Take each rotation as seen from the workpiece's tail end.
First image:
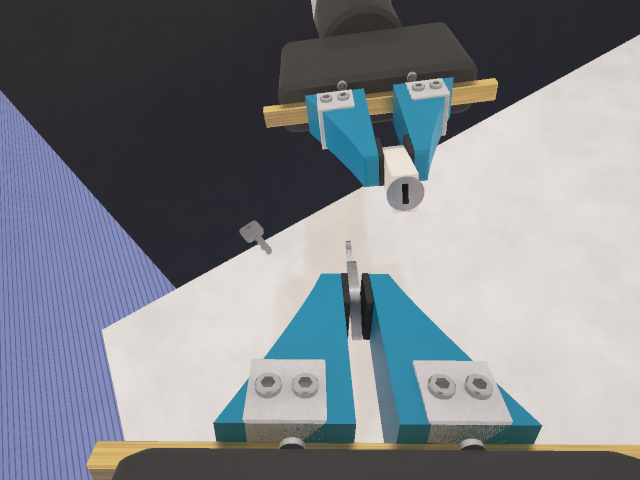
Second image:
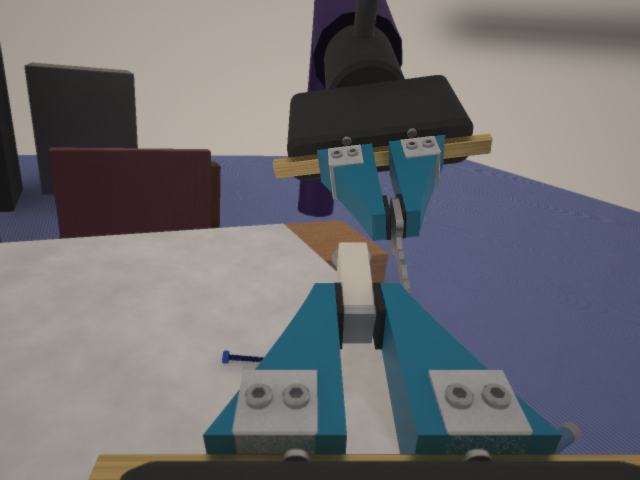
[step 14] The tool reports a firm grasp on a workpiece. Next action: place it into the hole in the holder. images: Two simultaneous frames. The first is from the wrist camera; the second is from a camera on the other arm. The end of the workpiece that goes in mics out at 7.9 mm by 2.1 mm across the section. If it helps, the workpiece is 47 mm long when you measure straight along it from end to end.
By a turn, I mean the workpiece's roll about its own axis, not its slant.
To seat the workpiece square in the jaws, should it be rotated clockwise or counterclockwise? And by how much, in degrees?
6 degrees clockwise
